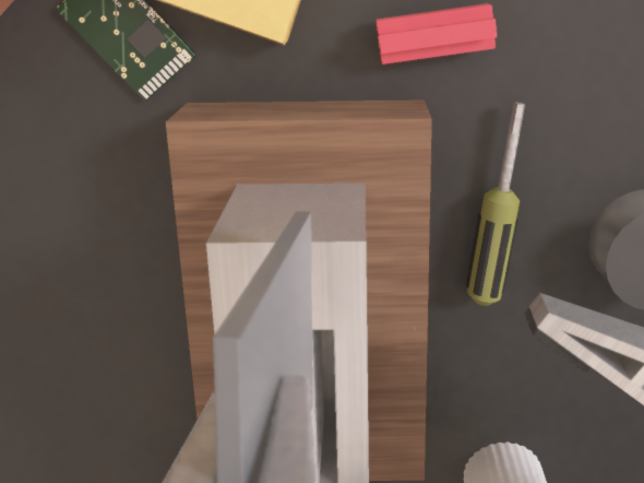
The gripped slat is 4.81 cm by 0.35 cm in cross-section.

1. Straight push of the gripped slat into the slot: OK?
No. Swing the gripped slat's rear end 4.3° right and 8.1° to the far side, pivoting on its leading end. Move the gripped slat 8.1 mm right and 37.0 mm to the far side. Then push it straight in.
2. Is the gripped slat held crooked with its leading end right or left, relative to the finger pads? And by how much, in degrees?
3.3° right
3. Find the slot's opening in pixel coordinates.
(325, 411)
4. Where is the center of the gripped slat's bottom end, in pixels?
(304, 310)
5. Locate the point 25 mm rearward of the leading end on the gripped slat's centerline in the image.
(286, 359)
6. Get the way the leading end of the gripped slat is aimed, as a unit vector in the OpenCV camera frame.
[0.06, -0.16, 0.99]
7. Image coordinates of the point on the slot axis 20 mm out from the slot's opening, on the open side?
(321, 467)
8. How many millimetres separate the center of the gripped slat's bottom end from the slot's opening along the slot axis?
11.6 mm
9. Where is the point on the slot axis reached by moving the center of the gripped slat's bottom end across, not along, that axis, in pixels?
(323, 442)
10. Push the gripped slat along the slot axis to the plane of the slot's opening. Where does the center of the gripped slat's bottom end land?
(308, 286)
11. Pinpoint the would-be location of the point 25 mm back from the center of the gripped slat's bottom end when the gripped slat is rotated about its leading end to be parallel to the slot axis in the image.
(294, 376)
